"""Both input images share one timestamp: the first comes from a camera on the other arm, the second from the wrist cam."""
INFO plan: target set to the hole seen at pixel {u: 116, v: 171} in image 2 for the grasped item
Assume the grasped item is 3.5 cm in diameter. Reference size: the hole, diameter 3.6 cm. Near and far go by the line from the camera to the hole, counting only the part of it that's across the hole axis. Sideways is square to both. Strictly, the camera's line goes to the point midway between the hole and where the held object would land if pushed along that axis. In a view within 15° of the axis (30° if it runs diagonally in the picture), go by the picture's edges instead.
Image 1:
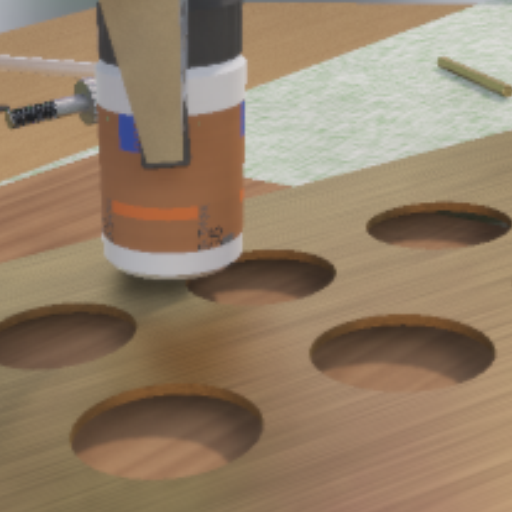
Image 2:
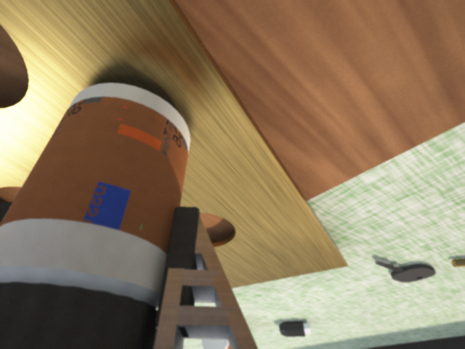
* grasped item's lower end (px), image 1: x=172, y=256
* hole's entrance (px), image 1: x=259, y=275
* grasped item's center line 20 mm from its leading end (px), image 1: x=171, y=179
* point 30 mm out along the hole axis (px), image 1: x=253, y=153
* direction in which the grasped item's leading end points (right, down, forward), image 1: [0.05, 0.88, 0.48]
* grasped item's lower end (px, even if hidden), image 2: x=134, y=128
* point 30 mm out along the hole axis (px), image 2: x=88, y=245
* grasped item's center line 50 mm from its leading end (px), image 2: x=74, y=304
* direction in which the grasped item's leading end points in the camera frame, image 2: [0.03, -0.81, 0.59]
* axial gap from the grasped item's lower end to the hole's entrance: 2 mm
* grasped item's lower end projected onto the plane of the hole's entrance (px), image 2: x=135, y=125
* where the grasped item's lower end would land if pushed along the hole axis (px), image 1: x=173, y=262
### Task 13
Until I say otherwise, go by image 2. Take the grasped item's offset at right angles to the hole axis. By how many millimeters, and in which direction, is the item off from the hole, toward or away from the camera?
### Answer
25 mm toward the camera
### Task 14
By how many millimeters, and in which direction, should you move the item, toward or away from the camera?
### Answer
25 mm away from the camera
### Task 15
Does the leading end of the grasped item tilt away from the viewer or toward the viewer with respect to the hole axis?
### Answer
toward
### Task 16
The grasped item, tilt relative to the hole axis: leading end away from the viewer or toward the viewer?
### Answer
toward
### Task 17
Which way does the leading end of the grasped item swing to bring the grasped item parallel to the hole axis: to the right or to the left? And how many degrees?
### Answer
right, 1.1°
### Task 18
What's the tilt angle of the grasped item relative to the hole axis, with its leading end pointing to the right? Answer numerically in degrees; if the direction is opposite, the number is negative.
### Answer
-1.1
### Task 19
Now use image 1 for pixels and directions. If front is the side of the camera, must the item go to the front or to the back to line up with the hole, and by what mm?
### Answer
To the front, 14 mm.
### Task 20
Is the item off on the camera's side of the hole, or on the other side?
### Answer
the other side
